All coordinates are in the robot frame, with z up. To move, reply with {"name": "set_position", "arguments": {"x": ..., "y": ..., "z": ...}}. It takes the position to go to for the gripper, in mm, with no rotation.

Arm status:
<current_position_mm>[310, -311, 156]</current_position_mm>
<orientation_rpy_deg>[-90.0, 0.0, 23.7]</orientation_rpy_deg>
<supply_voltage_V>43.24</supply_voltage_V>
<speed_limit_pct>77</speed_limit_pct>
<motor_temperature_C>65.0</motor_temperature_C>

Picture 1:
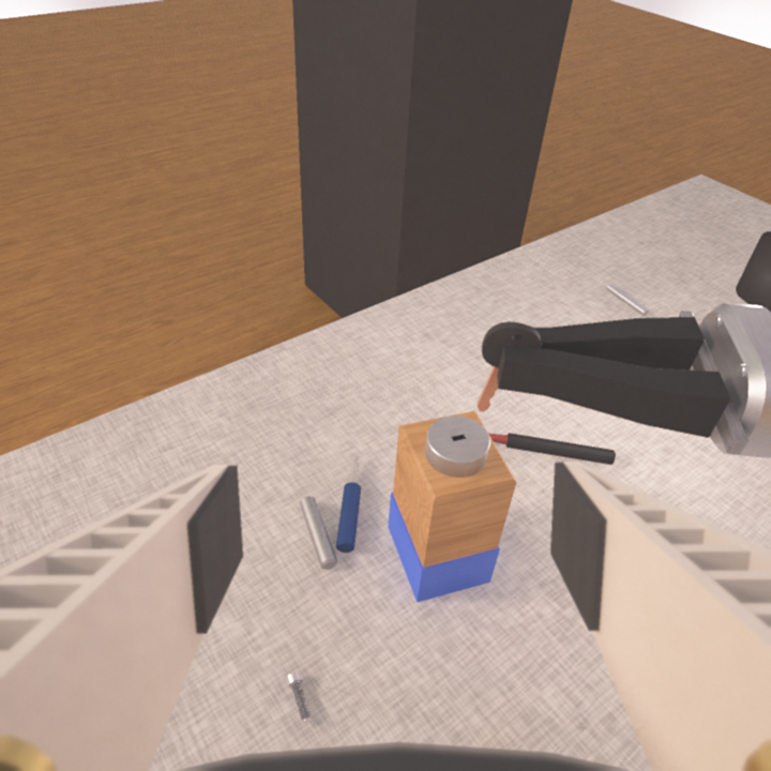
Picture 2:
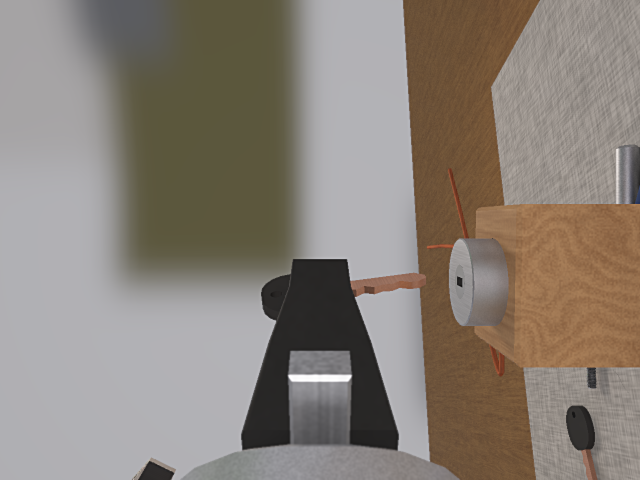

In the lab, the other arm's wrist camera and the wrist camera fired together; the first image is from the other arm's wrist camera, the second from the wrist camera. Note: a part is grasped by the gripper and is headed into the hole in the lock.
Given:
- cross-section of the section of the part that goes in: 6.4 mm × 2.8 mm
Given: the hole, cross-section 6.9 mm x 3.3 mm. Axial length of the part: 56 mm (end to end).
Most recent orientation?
[-90.0, 0.0, 23.7]
